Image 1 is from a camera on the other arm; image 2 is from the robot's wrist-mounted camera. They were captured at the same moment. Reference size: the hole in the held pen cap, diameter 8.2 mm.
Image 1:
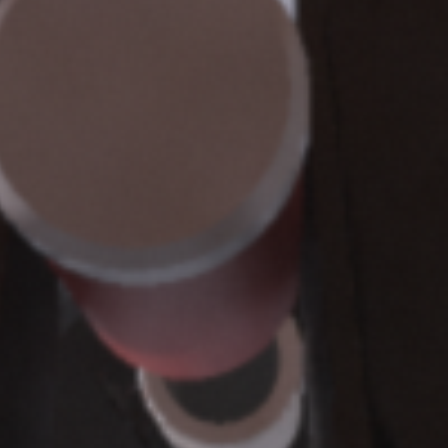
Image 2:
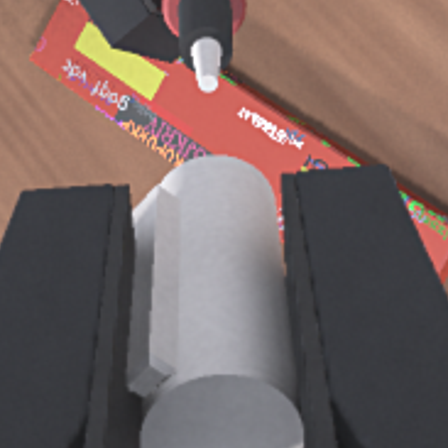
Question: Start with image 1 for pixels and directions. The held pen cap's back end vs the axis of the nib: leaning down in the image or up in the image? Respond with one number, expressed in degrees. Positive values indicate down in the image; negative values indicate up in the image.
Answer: +0.3
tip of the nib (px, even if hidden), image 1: (206, 317)
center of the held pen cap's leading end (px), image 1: (220, 360)
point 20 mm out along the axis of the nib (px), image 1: (218, 356)
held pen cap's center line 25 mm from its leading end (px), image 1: (229, 397)
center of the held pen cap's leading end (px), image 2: (214, 206)
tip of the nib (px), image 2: (208, 83)
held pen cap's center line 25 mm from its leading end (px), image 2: (220, 398)
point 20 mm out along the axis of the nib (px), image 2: (212, 178)
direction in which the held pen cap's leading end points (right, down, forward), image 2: [-0.04, -0.36, 0.93]
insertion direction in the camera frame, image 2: [-0.05, -0.36, 0.93]
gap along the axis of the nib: 24.6 mm
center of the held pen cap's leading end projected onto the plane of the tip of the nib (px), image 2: (209, 85)
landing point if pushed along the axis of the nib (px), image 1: (205, 312)
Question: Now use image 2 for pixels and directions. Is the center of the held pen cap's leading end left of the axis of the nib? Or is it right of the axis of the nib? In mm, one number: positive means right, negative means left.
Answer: +0.1
